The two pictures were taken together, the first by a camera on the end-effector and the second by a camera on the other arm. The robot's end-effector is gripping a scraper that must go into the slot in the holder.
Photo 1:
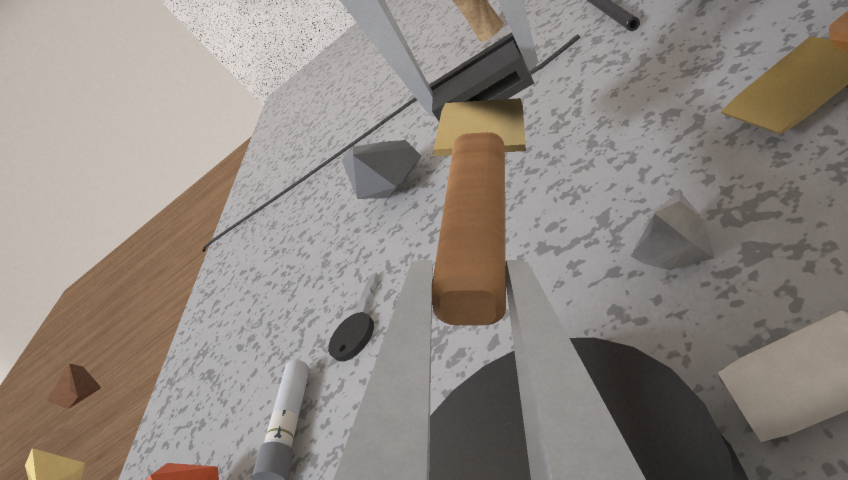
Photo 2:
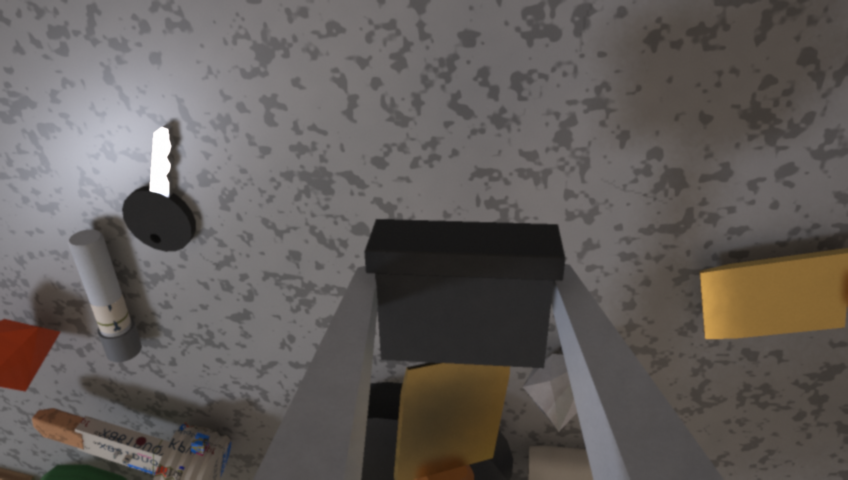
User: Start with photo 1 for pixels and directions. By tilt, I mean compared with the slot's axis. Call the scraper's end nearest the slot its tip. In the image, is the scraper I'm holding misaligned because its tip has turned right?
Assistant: Yes

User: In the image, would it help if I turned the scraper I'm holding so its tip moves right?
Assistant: No

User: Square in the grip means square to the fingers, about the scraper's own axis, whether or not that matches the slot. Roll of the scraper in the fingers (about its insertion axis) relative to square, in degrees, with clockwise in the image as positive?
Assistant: -6°

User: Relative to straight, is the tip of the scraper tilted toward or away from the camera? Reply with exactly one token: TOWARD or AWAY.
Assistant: TOWARD

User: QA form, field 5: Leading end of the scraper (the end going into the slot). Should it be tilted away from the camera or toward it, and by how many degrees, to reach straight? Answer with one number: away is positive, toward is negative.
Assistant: 2°

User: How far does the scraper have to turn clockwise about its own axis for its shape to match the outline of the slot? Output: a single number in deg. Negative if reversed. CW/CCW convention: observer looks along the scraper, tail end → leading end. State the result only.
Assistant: -27
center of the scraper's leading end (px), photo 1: (482, 102)
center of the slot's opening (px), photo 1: (482, 97)
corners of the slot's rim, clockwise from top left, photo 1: (445, 114), (516, 71), (521, 80), (450, 122)
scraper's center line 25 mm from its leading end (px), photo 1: (480, 132)
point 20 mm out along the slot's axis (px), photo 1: (486, 117)
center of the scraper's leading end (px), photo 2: (460, 357)
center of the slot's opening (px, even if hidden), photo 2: (462, 348)
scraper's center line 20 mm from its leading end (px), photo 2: (451, 419)
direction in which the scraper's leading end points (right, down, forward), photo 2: [0.08, -0.86, -0.50]
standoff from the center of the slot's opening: 3.2 mm
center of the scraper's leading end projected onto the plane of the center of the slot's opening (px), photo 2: (460, 347)
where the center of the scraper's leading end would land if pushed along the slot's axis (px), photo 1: (482, 99)
